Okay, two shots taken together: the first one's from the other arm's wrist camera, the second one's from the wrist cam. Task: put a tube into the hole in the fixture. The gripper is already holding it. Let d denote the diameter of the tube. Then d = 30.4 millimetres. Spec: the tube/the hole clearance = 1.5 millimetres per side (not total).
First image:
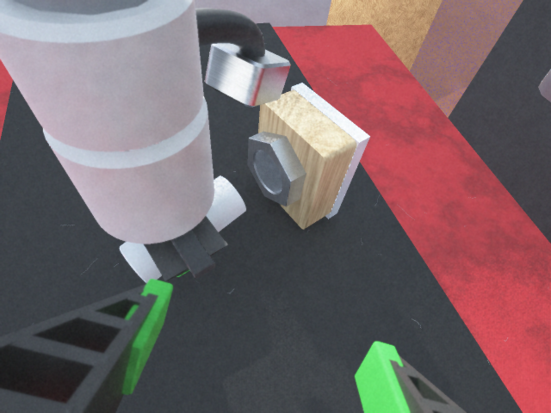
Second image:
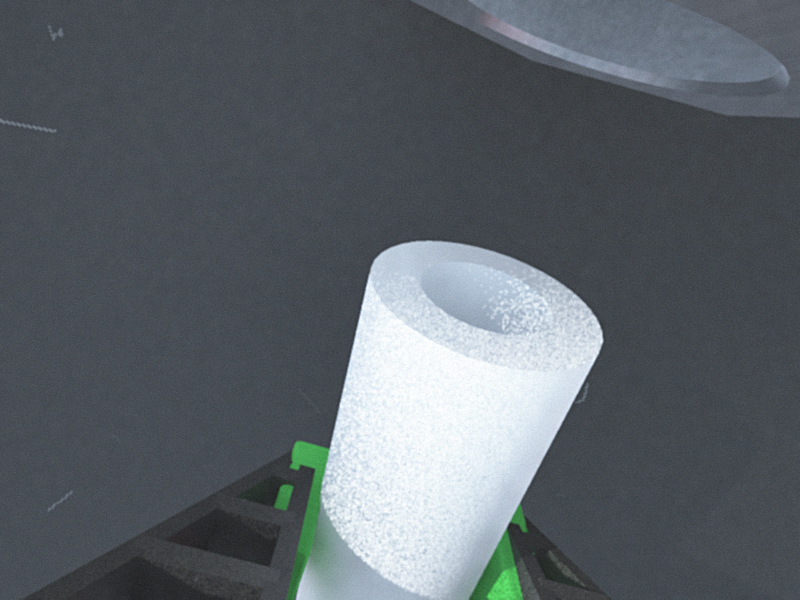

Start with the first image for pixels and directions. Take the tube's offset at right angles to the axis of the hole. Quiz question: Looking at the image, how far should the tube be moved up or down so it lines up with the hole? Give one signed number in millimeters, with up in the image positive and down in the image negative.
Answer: +2 mm
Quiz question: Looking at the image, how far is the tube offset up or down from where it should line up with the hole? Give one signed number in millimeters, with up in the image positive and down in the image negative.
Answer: -2 mm
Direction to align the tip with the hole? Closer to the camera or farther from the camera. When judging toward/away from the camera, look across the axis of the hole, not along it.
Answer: Closer
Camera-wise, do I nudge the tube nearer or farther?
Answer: nearer
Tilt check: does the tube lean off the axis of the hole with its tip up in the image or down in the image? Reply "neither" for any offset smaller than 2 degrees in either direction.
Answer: Up
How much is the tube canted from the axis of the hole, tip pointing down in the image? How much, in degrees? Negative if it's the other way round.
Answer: -9
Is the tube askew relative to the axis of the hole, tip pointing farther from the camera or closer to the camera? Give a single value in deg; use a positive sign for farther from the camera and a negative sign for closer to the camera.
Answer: -5
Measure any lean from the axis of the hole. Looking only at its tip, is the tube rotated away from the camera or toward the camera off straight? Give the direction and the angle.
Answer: Toward the camera, 5°
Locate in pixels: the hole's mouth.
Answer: [267, 172]
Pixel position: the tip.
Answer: [232, 194]
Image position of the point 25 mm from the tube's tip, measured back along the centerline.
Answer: [203, 215]
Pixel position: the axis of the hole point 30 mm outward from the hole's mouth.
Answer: [232, 189]
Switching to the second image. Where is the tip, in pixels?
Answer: [486, 295]
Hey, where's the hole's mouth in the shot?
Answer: [595, 38]
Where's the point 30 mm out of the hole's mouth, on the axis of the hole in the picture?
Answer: [486, 298]
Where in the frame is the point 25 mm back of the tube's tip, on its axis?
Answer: [435, 433]
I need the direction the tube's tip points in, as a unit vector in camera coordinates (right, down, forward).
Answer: [0.22, -0.84, -0.49]
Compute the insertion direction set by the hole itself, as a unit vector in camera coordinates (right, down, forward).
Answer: [0.31, -0.89, -0.34]
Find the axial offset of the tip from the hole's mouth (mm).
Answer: 31
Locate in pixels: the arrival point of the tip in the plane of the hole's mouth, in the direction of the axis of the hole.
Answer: [590, 44]
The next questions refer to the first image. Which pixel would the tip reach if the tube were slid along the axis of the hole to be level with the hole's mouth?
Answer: [267, 176]
